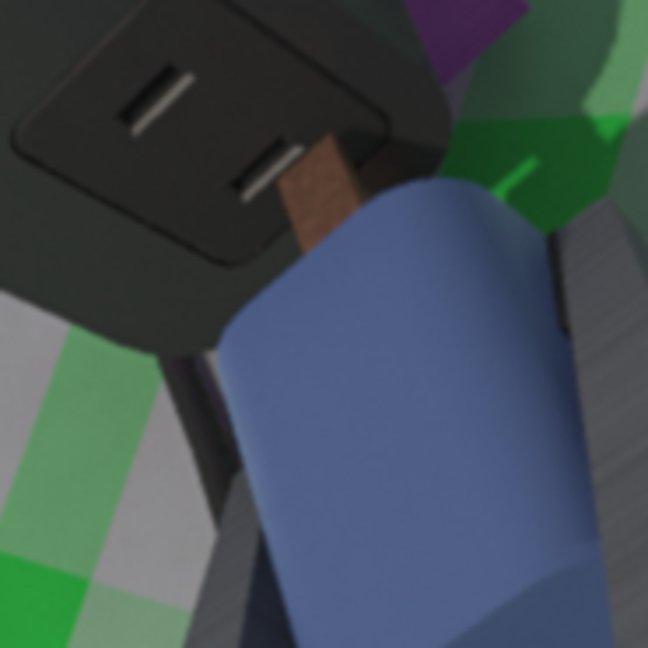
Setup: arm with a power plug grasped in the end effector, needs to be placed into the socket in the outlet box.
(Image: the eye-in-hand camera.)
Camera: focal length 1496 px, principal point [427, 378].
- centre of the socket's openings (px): [209, 135]
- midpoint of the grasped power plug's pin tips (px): [355, 192]
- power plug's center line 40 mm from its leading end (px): [503, 549]
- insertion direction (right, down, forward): [-0.27, -0.74, 0.61]
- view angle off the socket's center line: 41°
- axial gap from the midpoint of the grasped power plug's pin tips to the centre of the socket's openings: 1.5 mm
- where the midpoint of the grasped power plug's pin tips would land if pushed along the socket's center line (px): [351, 181]
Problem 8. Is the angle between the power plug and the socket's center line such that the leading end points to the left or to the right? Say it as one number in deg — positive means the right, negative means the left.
-2
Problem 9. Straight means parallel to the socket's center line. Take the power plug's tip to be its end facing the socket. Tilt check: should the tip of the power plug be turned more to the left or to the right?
right
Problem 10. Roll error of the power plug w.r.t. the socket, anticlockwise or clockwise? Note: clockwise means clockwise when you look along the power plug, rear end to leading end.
clockwise
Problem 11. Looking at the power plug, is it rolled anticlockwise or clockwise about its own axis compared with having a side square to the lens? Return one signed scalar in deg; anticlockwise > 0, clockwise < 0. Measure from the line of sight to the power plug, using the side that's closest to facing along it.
24
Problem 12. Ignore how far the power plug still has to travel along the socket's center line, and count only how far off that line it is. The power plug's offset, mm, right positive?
10.4 mm
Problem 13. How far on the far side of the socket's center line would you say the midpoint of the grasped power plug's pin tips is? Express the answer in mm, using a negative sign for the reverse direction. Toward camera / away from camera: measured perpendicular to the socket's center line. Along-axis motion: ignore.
10.1
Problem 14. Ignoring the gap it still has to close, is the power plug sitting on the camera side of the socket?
No
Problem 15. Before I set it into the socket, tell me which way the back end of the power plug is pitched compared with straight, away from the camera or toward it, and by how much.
Toward the camera by 2°
